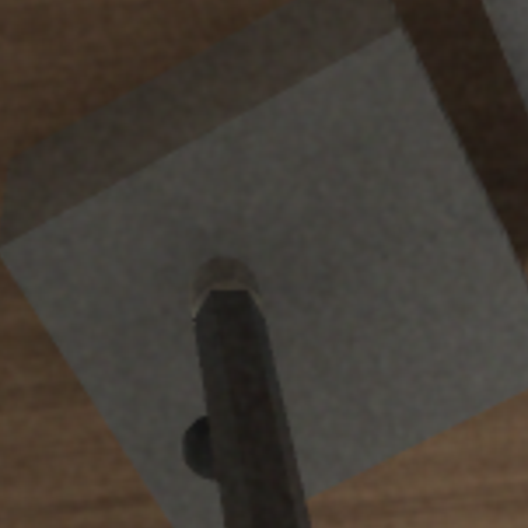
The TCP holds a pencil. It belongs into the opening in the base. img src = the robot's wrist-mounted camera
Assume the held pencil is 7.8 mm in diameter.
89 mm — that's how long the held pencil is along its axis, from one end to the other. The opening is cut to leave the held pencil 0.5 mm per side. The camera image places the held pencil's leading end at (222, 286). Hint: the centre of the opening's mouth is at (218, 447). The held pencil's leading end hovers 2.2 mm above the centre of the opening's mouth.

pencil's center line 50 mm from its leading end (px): (263, 501)
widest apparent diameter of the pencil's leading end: 52 px
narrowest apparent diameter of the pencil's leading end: 49 px
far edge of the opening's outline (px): (221, 480)
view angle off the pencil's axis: 23°
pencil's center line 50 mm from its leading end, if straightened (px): (243, 487)
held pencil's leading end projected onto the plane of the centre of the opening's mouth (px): (222, 279)

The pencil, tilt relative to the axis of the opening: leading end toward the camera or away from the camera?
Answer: toward

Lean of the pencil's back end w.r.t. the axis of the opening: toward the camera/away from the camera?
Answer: away

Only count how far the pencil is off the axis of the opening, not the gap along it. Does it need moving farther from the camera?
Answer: Yes.

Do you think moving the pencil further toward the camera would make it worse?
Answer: Yes

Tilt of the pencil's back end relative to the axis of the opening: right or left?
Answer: right
